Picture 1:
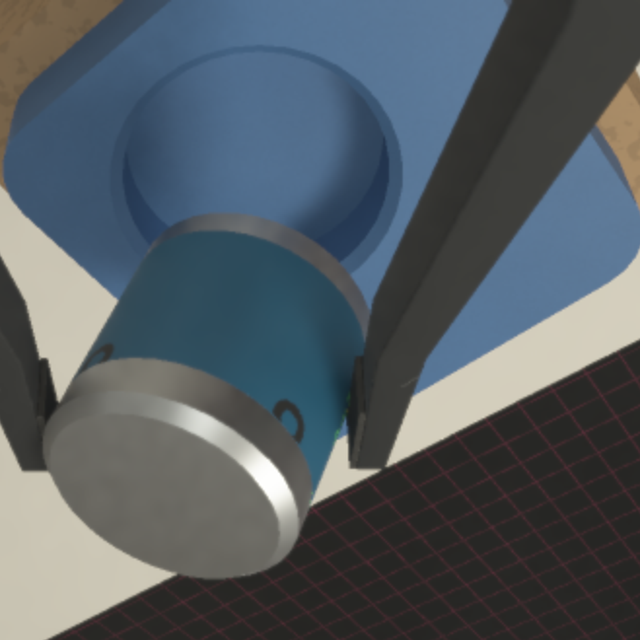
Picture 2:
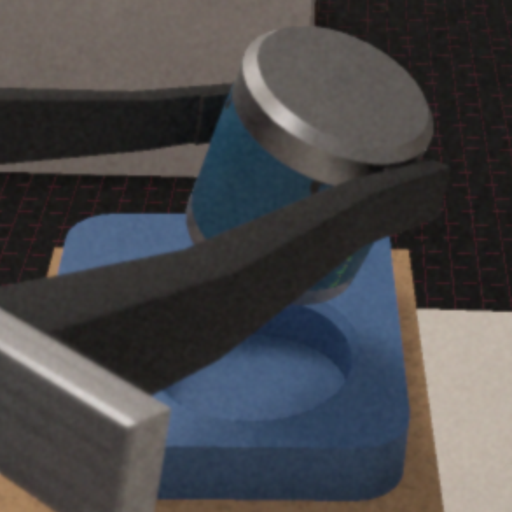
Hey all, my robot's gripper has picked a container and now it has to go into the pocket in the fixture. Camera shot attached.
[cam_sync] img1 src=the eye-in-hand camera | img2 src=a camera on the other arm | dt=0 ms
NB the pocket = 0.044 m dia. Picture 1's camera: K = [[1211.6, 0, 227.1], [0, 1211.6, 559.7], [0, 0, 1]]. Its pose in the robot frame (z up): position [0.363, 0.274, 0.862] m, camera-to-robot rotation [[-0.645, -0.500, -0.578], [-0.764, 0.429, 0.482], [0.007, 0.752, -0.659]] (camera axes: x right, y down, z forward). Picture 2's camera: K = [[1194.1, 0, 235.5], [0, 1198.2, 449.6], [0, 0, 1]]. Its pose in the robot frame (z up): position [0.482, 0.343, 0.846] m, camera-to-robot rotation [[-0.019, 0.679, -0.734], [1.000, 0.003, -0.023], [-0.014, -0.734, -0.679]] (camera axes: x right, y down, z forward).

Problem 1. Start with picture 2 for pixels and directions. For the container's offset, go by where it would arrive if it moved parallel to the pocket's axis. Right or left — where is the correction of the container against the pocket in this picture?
Left
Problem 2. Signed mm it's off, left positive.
-3.8 mm
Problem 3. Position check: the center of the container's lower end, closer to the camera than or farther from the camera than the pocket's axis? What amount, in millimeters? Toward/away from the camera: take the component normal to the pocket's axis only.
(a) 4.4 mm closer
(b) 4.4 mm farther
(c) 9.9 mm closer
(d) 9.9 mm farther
b
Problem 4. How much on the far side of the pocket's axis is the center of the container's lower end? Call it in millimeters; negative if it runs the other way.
4.4
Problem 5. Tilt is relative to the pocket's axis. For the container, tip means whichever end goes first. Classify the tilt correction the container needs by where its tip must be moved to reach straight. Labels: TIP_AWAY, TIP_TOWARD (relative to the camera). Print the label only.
TIP_TOWARD
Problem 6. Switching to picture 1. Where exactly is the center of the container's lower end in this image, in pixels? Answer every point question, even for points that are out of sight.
(258, 306)
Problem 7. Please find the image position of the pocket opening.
(256, 188)
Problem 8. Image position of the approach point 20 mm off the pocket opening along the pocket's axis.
(259, 259)
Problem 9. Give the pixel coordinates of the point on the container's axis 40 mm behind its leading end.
(164, 498)
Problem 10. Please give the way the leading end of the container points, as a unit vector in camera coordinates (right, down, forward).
[0.34, -0.77, 0.54]
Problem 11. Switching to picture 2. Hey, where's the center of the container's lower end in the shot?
(269, 244)
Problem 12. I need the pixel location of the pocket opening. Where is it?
(251, 348)
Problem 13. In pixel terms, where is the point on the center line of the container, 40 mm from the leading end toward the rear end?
(342, 87)
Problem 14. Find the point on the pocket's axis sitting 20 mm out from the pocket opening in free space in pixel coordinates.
(251, 271)
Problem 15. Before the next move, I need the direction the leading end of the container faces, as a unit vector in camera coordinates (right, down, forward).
[-0.31, 0.59, 0.75]
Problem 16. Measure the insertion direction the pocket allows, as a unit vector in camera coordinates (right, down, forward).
[0.01, 0.73, 0.68]
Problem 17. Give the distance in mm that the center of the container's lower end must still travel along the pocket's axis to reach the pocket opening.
23.8 mm
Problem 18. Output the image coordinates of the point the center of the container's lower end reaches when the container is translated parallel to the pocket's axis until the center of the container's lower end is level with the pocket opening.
(269, 335)
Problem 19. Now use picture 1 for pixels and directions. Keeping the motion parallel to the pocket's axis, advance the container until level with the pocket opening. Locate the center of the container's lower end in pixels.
(255, 219)
